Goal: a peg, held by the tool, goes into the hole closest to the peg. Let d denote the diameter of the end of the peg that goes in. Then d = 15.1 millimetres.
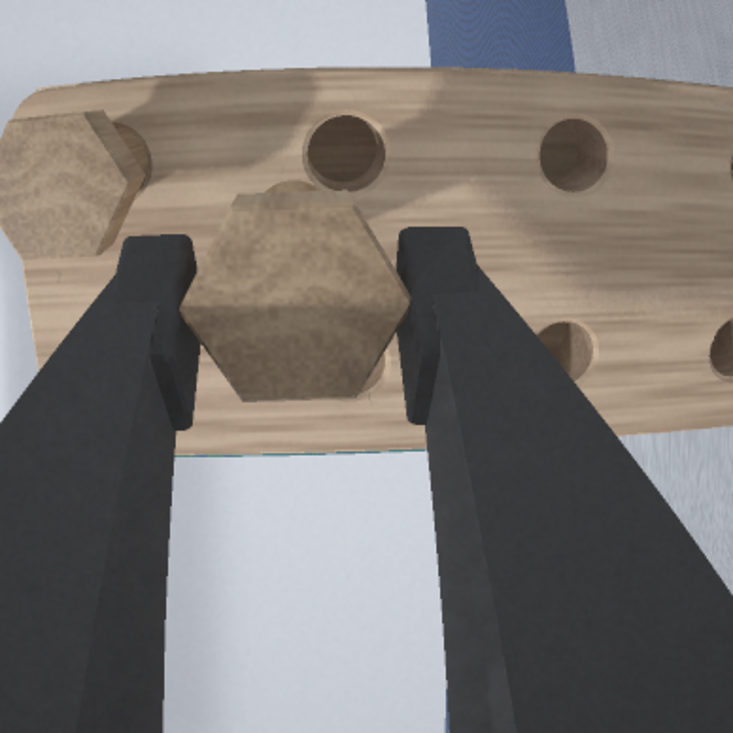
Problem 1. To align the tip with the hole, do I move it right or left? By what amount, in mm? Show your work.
Tip at (293, 220), hole at (346, 154)
Gap along the axis ≈ 12.0 mm
Pushed straight in, it lands at (295, 210)
Its miss has a component of 51.6 px left
Scale that way ≈ 5.1 px/mm
Offset = 51.6 / 5.1 = 10.1 mm
Answer: Right, 10.1 mm
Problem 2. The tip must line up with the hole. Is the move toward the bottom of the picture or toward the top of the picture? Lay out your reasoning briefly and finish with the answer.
Tip at (293, 220), hole at (346, 154)
Gap along the axis ≈ 12.0 mm
Pushed straight in, it lands at (295, 210)
Its miss has a component of 55.9 px toward the bottom of the picture
Scale that way ≈ 5.03 px/mm
Offset = 55.9 / 5.03 = 11.1 mm
Answer: Up
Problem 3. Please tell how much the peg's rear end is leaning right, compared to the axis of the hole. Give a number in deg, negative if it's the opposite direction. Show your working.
Tip at (293, 220)
50 mm back along its center line: (295, 299)
If it were straight, that would be at (285, 297)
The difference has a component of 10.3 px right
At about 8.84 px/mm, that's 10.3 / 8.84 = 1.2 mm
Its rear end leans asin(1.2 / 50) = 1° that way, so its tip points left
Answer: 1
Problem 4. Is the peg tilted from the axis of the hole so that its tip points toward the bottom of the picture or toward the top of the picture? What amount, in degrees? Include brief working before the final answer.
Tip at (293, 220)
50 mm back along its center line: (295, 299)
If it were straight, that would be at (285, 297)
The difference has a component of 2.1 px toward the bottom of the picture
At about 8.49 px/mm, that's 2.1 / 8.49 = 0.2 mm
Its rear end leans asin(0.2 / 50) = 0° that way
Answer: 0°
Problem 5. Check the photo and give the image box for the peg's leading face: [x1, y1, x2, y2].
[257, 185, 330, 255]
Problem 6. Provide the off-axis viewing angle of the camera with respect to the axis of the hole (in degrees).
6°
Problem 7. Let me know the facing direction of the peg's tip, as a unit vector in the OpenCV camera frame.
[-0.04, -0.32, 0.95]
